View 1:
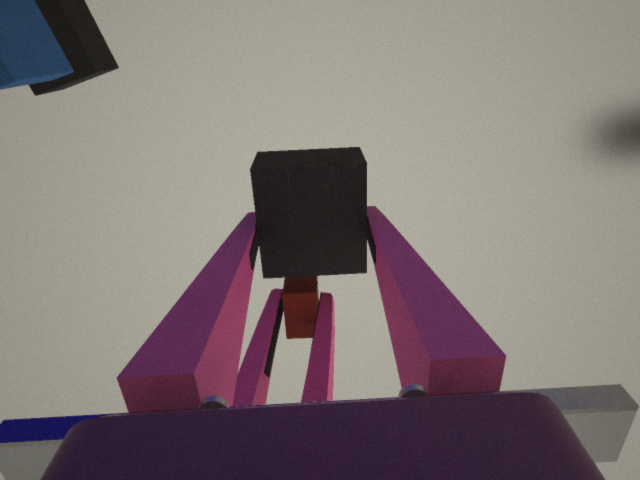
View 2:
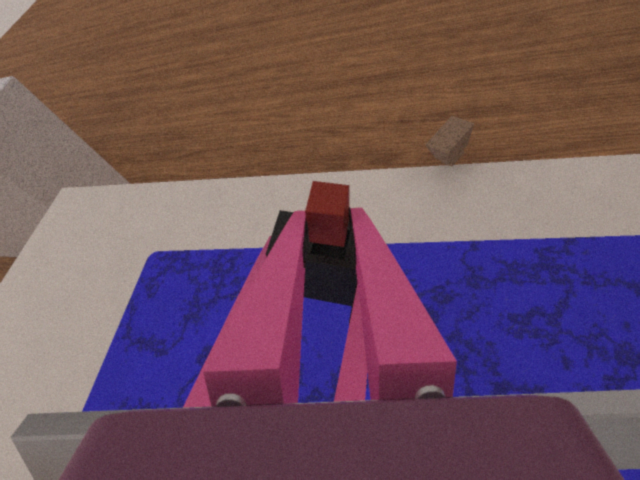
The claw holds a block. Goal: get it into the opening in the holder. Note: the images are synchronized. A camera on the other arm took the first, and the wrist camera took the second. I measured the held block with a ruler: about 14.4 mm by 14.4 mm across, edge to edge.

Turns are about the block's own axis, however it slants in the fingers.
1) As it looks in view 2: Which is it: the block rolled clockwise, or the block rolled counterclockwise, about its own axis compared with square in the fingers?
Clockwise
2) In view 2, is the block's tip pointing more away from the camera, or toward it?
Away
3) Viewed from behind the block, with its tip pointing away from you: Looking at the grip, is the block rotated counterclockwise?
No
